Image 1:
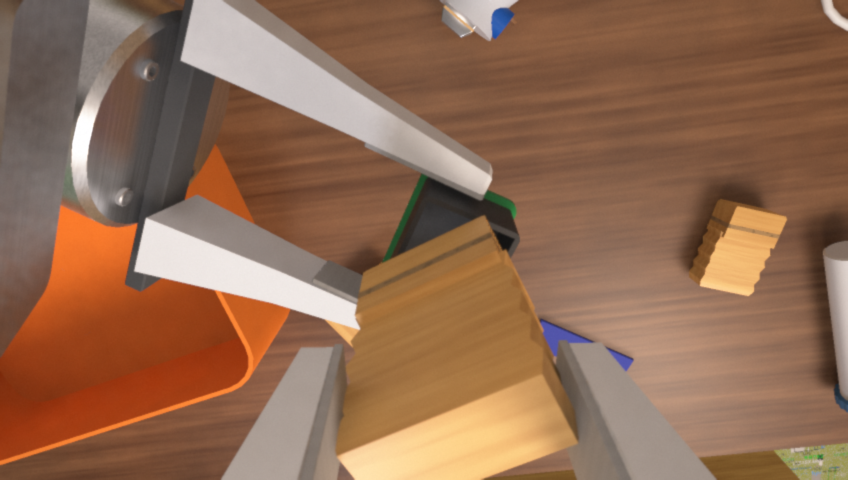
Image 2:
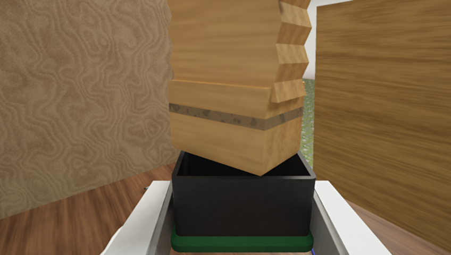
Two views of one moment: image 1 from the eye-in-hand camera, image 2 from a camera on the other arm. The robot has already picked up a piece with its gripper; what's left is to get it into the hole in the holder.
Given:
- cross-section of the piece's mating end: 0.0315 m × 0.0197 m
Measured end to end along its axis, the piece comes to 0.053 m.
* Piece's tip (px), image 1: (441, 274)
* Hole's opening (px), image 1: (441, 279)
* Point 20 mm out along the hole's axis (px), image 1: (440, 323)
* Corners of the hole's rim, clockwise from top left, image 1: (427, 201), (515, 238), (454, 349), (374, 317)
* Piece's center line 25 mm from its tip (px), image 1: (446, 335)
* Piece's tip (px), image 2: (233, 150)
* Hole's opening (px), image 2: (241, 156)
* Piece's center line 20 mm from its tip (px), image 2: (234, 80)
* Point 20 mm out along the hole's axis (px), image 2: (242, 90)
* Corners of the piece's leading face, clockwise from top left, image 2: (174, 148), (216, 134), (296, 153), (260, 176)
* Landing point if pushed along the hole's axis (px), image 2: (233, 158)
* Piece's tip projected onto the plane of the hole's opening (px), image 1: (441, 270)

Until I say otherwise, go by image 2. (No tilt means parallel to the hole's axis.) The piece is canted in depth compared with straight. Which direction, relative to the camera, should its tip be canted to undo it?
Away from the camera

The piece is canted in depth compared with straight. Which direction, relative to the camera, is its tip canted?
Toward the camera

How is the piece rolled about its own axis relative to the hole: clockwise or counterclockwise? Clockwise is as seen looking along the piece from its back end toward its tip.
Clockwise

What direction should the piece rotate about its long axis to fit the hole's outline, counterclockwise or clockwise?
Counterclockwise

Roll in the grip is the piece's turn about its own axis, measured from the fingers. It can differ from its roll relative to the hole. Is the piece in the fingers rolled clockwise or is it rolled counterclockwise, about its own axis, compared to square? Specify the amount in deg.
Counterclockwise, 27°

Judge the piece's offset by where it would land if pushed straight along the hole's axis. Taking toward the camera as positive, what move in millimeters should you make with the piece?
-1.3 mm

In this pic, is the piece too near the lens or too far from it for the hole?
Too near
